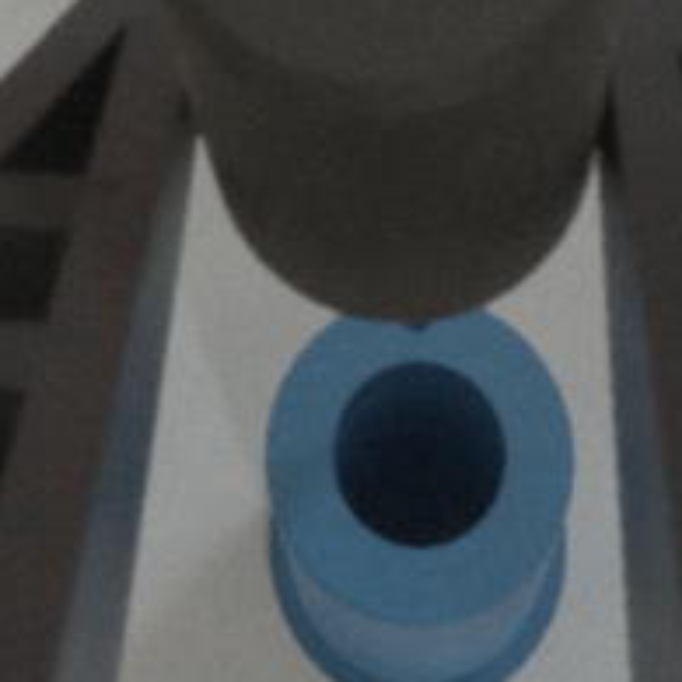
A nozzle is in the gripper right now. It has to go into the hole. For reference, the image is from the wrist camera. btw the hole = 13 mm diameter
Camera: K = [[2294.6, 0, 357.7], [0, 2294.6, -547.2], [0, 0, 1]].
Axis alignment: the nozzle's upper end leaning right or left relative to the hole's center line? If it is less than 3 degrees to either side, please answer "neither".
neither
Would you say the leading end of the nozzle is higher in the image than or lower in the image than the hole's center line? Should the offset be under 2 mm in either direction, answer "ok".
higher
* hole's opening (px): (419, 452)
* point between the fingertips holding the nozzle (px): (402, 19)
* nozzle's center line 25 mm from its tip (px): (409, 220)
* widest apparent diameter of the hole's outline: 188 px
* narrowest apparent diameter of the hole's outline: 174 px
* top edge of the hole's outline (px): (418, 360)
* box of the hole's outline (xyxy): [332, 360, 506, 548]
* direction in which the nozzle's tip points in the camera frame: [0.04, 0.54, 0.84]
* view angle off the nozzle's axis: 12 degrees
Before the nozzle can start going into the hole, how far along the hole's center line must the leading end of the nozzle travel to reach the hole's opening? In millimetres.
Can't tell exactly when looking along the axis: roughly 9 to 29 mm. A side view would help.
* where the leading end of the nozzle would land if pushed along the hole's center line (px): (416, 367)
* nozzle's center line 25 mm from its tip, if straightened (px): (418, 220)
